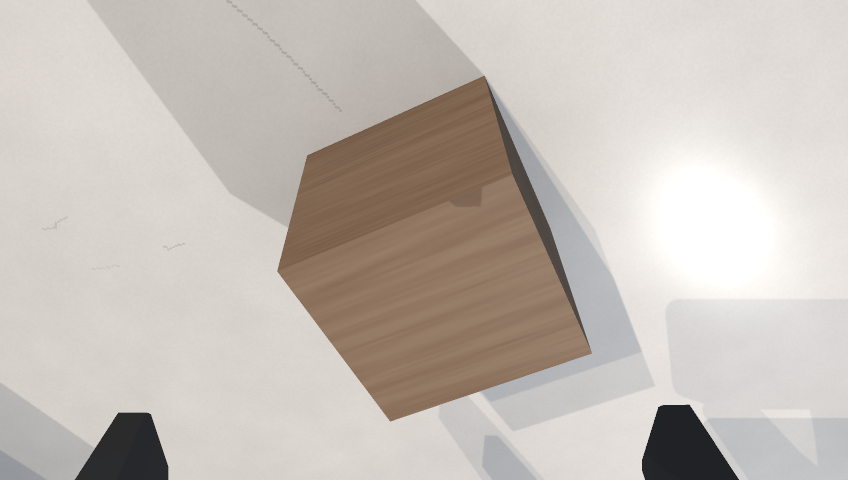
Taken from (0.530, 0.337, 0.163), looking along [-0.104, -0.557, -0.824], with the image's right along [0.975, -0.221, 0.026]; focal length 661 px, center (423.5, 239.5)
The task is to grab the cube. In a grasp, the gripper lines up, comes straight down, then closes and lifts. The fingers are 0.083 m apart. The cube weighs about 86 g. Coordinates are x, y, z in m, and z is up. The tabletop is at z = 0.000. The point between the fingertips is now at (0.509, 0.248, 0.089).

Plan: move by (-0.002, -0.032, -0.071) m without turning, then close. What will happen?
It slips out as the fingers close.

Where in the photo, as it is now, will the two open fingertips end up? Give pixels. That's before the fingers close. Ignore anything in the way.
(279, 311) and (570, 308)

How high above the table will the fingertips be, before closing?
0.019 m

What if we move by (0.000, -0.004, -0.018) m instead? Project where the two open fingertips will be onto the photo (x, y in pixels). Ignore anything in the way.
(197, 380) and (622, 374)

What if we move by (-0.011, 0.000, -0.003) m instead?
(106, 437) and (582, 430)
